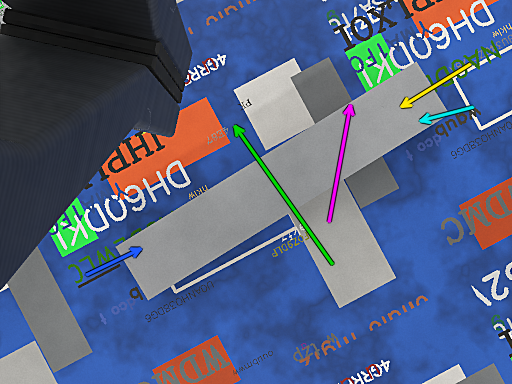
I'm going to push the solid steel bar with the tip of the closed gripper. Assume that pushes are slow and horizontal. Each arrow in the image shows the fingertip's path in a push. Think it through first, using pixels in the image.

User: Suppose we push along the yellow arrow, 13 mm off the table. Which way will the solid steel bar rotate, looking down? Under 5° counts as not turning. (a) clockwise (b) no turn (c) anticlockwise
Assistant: Center of mass: (282, 181)
Path: (469, 64) to (402, 106)
The line of the push goes through the center of mass.
That leaves almost no lever to turn it.
Answer: b
